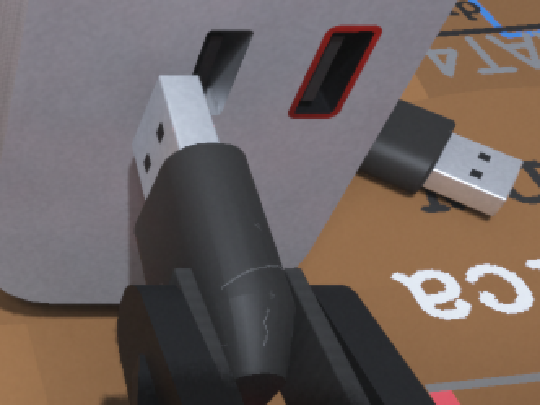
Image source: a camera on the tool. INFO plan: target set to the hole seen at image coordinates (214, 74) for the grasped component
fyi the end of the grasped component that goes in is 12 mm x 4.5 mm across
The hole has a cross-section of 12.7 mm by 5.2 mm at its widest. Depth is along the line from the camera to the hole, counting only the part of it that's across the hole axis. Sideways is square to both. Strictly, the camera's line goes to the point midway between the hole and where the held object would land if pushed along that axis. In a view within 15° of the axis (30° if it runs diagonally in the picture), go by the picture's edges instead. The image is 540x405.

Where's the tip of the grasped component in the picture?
(163, 110)

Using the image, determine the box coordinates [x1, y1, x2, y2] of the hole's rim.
[177, 29, 255, 115]

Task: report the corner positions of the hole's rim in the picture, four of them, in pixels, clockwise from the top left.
(207, 30), (255, 29), (220, 115), (177, 115)

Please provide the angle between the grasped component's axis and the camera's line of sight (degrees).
50.5

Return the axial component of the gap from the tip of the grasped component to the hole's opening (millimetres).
3

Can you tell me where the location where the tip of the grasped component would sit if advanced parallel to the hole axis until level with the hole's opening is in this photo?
(157, 93)

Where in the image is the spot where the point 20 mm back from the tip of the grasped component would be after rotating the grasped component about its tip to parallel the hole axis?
(209, 243)

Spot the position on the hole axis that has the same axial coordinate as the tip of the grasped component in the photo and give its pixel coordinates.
(221, 92)

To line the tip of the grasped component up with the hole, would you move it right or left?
Right

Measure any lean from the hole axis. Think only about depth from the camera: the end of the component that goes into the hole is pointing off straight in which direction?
Toward the camera

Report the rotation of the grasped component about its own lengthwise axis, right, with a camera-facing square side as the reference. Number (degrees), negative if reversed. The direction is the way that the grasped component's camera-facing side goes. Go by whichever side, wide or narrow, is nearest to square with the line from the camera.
25.3

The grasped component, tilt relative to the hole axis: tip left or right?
Right

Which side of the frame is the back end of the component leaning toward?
Left
